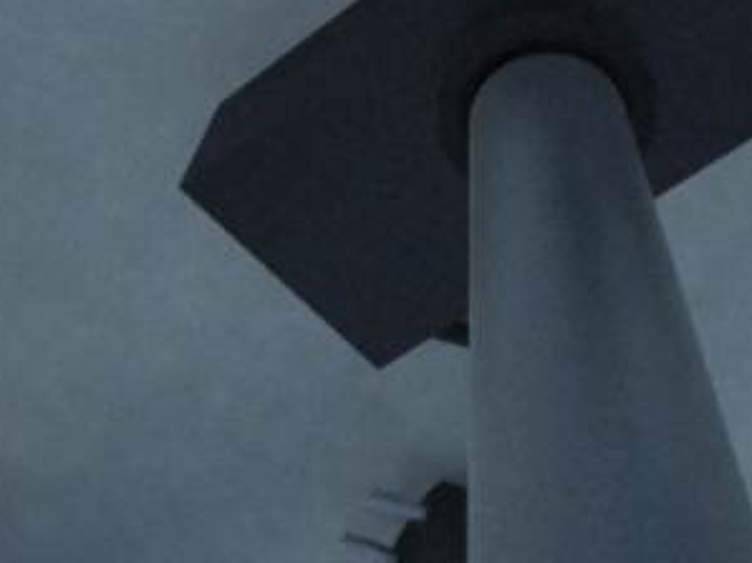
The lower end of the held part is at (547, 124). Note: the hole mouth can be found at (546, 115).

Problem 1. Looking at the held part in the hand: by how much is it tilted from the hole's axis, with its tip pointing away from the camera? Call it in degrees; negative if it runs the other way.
3

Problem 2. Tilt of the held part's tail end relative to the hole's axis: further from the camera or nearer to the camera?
Nearer

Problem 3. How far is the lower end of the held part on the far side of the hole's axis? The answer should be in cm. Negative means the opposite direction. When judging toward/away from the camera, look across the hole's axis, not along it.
0.0

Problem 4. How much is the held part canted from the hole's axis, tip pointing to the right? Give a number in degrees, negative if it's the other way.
-1
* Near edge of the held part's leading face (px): (538, 54)
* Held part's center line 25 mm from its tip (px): (559, 204)
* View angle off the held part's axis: 30°
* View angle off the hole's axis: 32°
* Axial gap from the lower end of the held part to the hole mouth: 0.3 cm
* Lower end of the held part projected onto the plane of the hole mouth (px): (546, 115)
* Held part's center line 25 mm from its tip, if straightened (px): (558, 211)
